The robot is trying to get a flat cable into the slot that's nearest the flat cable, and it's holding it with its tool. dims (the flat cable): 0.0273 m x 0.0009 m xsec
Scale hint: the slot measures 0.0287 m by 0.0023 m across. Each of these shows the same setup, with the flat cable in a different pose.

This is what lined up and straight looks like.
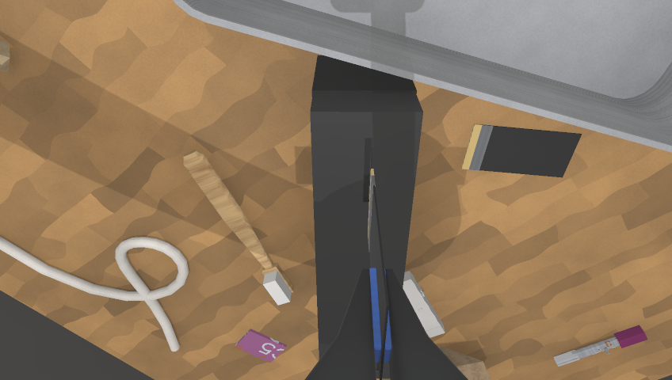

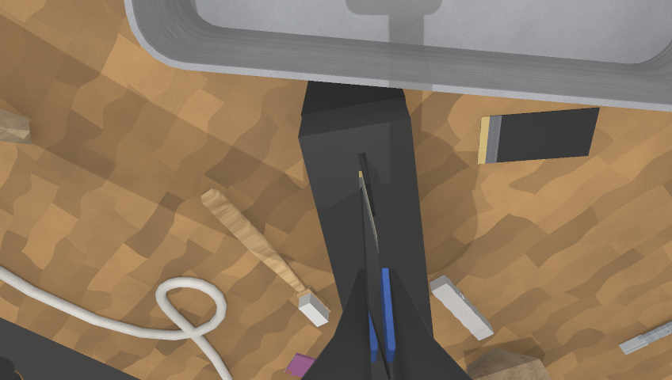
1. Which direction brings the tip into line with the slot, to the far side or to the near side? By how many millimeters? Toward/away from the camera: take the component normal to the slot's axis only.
2 mm to the far side

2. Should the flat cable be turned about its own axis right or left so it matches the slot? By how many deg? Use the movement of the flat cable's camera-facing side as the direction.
3° right

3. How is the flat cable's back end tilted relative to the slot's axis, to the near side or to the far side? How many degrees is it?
0°

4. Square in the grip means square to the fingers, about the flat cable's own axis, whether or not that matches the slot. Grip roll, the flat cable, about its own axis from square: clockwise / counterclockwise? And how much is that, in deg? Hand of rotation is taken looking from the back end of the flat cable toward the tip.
14° counterclockwise

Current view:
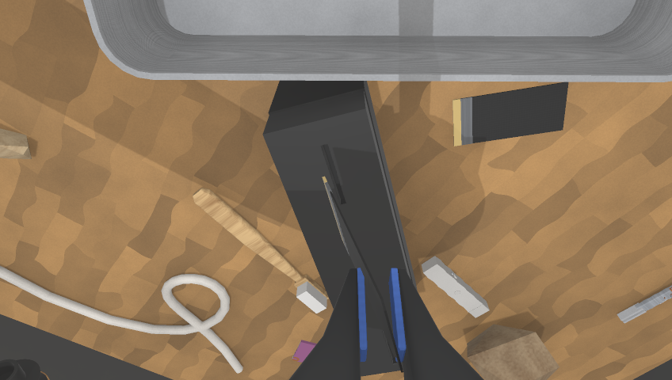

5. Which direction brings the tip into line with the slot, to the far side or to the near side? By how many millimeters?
3 mm to the far side

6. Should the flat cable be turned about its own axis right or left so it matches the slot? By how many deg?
1° left

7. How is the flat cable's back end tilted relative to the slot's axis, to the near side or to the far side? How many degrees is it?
4° to the near side

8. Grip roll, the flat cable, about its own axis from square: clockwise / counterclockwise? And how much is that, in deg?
15° counterclockwise

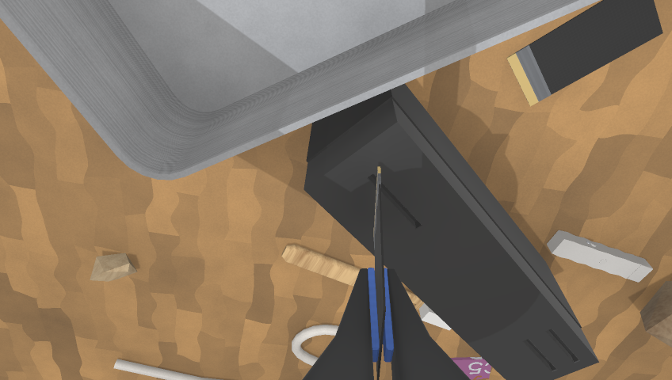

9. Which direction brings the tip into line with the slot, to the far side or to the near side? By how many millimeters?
4 mm to the far side

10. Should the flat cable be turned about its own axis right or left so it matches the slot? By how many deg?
40° left

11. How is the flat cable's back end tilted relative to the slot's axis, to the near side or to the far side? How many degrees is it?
1° to the far side

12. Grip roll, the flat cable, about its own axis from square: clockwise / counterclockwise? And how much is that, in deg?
0°

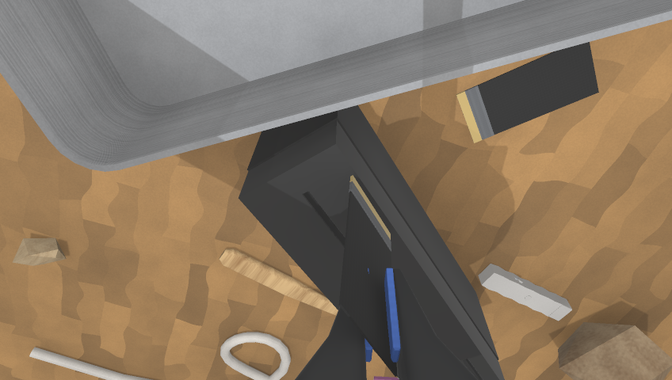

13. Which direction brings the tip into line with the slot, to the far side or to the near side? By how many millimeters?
7 mm to the far side

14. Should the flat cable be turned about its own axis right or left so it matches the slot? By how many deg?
1° left

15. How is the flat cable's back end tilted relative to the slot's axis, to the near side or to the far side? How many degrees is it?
2° to the near side

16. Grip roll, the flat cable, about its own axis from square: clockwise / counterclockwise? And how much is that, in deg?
31° counterclockwise

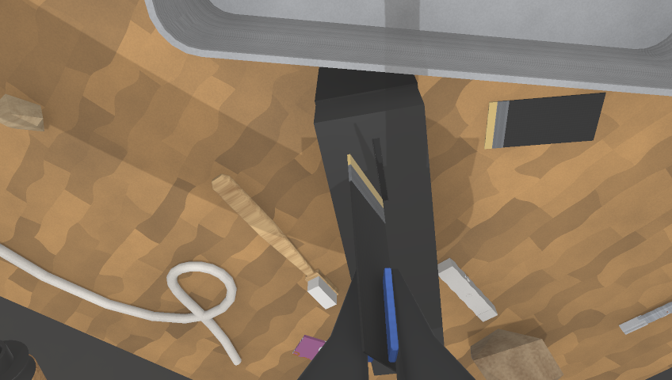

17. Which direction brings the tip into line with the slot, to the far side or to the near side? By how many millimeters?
13 mm to the far side

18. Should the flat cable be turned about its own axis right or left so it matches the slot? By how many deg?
15° right

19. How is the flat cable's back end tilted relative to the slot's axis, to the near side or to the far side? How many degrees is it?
20° to the far side

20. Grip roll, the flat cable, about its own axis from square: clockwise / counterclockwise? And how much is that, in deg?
26° counterclockwise

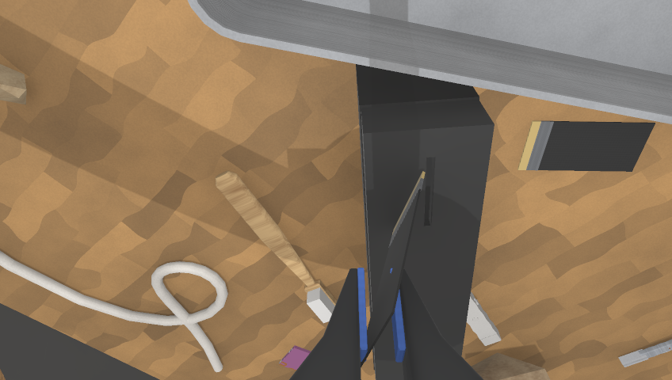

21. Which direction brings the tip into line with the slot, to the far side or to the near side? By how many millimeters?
1 mm to the near side

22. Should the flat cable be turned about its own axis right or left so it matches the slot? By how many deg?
20° left

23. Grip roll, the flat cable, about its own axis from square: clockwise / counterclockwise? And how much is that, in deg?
16° clockwise
